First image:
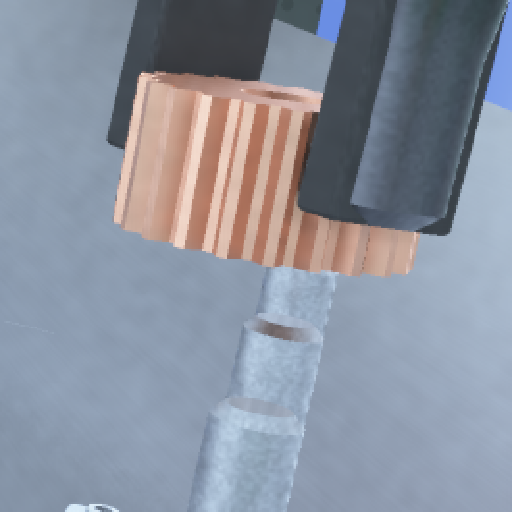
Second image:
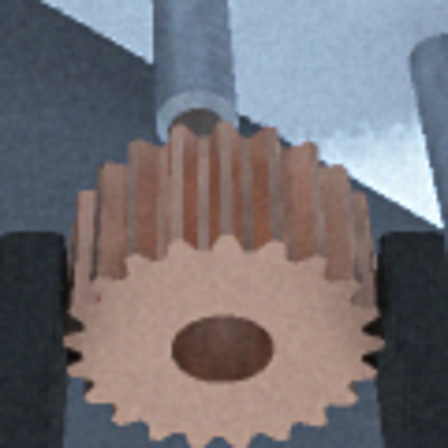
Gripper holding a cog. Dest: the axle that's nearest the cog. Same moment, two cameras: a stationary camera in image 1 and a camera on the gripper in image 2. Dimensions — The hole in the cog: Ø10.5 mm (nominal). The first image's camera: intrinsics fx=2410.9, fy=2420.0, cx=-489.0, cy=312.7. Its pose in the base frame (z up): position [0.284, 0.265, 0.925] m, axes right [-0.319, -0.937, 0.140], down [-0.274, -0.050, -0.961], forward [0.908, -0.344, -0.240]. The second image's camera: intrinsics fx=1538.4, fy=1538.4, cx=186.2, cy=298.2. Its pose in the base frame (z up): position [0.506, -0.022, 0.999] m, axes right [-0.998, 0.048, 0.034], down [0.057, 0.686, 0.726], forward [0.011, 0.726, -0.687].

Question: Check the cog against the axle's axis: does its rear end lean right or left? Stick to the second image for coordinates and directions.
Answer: left
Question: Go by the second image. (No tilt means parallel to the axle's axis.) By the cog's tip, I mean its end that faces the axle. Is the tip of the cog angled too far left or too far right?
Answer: Too far right
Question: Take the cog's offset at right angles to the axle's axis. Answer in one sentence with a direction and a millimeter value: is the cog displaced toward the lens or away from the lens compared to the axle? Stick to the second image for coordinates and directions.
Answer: It is displaced 7.3 mm away from the lens.
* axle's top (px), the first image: (285, 320)
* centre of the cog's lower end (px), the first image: (259, 243)
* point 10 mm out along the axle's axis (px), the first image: (304, 235)
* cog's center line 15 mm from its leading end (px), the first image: (285, 110)
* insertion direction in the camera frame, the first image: [-0.14, 0.96, 0.24]
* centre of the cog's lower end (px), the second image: (220, 235)
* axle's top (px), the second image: (197, 131)
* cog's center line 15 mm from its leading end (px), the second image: (222, 338)
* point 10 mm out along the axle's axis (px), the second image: (201, 193)
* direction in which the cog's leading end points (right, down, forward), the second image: [0.00, -0.73, 0.68]
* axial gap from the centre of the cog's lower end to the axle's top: 9.1 mm
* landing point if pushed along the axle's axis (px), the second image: (216, 179)
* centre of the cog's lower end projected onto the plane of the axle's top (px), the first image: (242, 321)
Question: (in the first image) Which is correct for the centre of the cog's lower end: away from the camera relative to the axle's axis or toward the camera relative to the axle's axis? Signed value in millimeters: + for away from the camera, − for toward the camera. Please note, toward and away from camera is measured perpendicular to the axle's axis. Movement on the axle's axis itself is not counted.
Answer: -5.9
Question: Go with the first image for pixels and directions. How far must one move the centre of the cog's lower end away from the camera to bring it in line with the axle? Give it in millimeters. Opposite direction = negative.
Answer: +5.9
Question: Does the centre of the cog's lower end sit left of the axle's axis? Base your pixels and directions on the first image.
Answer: yes
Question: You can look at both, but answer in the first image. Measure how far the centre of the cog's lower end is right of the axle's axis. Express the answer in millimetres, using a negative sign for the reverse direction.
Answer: -4.5
